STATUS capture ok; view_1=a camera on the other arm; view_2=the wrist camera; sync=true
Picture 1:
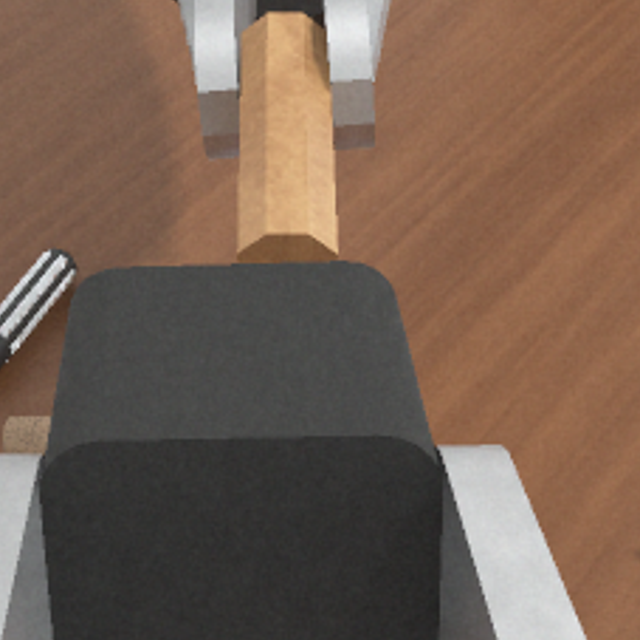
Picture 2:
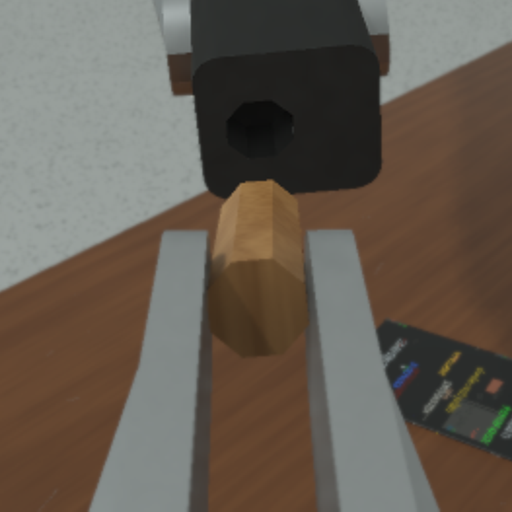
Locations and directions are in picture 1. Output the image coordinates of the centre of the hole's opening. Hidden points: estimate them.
(286, 398)
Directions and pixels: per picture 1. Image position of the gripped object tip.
(287, 266)
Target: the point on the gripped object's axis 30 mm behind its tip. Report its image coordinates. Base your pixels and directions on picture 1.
(284, 64)
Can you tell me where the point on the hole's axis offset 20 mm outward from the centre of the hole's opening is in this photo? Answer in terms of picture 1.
(275, 288)
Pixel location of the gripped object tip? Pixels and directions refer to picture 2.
(261, 218)
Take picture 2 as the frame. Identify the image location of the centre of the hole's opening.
(260, 129)
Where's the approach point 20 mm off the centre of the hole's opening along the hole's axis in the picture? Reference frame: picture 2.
(270, 211)
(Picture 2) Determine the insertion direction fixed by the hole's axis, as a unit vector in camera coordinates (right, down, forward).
[-0.01, -0.47, 0.88]
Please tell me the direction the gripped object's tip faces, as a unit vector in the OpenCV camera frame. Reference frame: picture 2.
[0.08, -0.10, 0.99]
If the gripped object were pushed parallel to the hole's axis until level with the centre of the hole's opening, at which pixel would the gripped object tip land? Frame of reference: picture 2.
(250, 124)
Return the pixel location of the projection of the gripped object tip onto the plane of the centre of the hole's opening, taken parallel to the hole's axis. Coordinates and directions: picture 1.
(301, 387)
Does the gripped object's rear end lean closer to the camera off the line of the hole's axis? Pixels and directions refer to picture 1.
yes
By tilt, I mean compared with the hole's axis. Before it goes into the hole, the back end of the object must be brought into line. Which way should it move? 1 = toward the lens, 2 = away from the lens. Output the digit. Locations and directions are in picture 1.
2
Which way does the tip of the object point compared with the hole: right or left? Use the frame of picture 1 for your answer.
Left
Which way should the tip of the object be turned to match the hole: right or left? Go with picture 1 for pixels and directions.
Right
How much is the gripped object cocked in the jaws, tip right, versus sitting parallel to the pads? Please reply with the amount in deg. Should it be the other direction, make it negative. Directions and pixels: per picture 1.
-1
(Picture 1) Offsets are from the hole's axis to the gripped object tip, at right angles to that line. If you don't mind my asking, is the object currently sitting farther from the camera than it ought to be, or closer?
closer
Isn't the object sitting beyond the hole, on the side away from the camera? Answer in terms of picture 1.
No
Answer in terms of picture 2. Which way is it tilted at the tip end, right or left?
right
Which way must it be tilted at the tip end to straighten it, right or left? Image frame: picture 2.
left
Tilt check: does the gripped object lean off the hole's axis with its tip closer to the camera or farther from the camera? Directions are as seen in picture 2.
farther
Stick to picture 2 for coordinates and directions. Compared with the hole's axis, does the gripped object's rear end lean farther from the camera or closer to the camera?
closer
